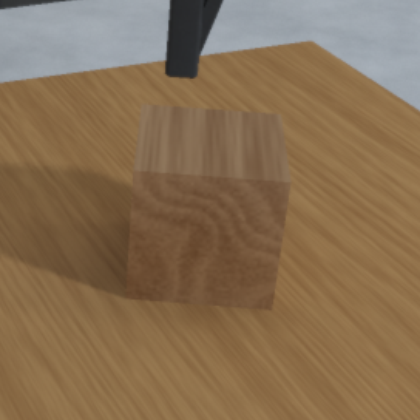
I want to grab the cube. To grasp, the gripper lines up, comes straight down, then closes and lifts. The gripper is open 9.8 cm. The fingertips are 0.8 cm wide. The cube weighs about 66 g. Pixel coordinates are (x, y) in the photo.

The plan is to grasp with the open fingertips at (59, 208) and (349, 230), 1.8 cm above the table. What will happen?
It's held firmly, and lifts cleanly.
